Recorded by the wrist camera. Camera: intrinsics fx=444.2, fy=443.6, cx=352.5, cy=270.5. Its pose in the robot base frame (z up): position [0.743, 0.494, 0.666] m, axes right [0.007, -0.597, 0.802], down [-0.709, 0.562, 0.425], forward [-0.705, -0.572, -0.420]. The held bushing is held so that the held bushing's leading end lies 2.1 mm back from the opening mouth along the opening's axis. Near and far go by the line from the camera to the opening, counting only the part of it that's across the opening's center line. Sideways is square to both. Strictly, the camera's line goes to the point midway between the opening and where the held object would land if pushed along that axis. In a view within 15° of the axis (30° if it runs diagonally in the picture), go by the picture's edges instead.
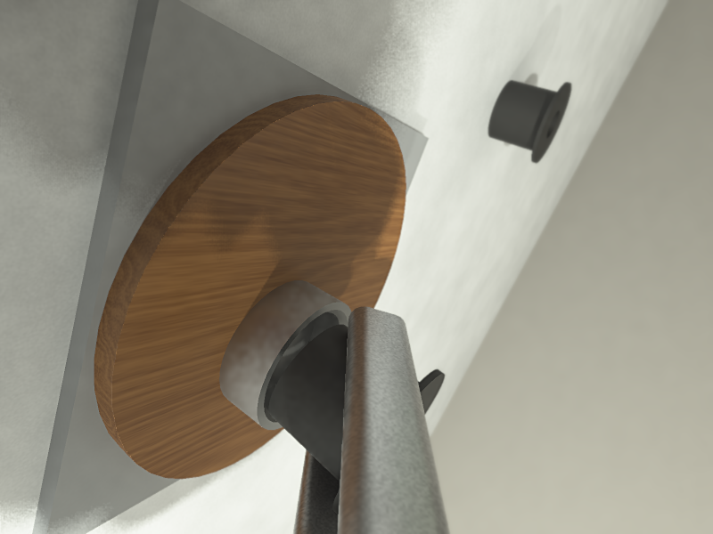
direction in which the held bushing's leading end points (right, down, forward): [-0.75, -0.52, 0.40]
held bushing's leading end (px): [311, 371]
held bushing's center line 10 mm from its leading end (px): [336, 392]
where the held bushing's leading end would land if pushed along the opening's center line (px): [306, 367]
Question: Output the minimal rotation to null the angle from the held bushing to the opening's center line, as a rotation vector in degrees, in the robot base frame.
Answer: [4, 5, 0]
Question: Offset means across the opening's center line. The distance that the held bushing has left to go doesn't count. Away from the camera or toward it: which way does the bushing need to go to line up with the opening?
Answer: away
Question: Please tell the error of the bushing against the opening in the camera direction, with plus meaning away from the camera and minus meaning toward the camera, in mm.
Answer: -1 mm
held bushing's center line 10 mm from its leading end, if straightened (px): [337, 389]
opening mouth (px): [309, 366]
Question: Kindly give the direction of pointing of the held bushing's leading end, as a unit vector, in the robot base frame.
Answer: [0.09, -0.07, -0.99]
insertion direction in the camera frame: [-0.80, -0.42, 0.42]
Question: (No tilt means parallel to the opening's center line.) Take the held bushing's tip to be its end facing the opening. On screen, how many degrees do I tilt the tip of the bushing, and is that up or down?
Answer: 6°, down
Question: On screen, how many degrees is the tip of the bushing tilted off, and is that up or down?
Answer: 6°, up
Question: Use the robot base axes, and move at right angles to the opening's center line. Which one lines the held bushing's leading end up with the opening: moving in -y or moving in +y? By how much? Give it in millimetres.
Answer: -y, 1 mm
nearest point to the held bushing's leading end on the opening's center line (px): [314, 369]
